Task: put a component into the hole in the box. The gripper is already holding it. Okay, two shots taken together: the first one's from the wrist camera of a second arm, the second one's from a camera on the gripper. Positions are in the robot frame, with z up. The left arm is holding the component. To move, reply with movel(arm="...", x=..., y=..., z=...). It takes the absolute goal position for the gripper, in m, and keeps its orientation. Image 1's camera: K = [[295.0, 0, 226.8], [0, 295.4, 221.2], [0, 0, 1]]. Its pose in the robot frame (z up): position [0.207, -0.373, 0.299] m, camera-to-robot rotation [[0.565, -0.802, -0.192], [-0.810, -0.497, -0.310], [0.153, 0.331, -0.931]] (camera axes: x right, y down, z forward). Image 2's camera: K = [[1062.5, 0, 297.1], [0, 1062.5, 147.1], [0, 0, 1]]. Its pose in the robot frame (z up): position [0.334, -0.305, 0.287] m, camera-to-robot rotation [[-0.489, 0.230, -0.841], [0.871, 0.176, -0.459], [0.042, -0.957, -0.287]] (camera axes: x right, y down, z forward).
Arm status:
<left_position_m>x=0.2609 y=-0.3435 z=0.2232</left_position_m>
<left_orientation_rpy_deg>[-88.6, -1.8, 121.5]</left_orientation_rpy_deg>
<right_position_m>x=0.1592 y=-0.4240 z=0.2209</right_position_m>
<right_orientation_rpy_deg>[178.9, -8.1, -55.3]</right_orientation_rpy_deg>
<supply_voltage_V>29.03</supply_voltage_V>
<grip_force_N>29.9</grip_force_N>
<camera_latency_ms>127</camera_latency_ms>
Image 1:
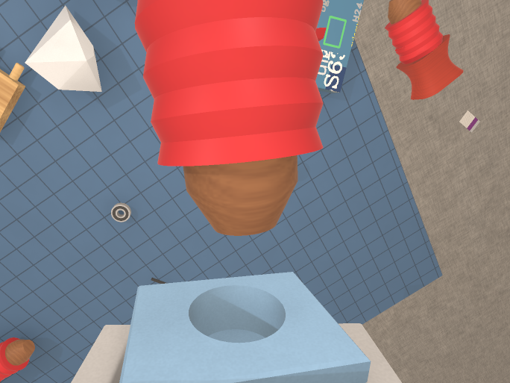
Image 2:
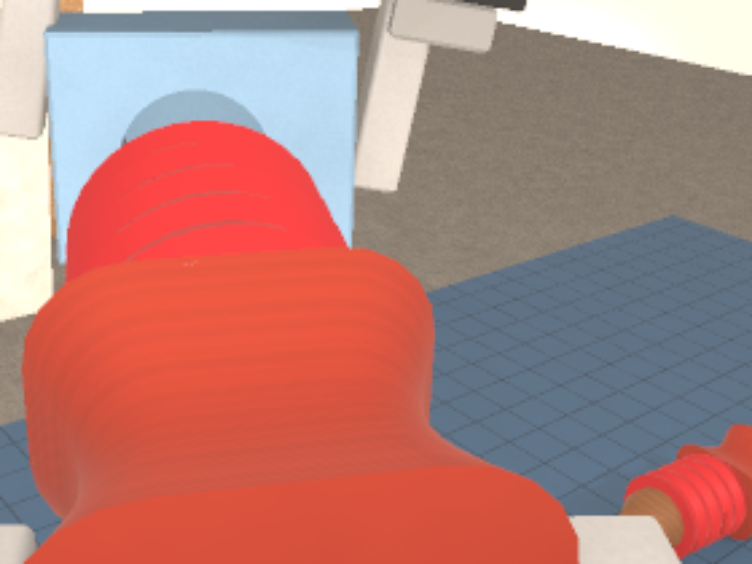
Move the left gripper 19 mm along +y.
movel(arm="left", x=0.2609, y=-0.3245, z=0.2232)
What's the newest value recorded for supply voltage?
29.03 V
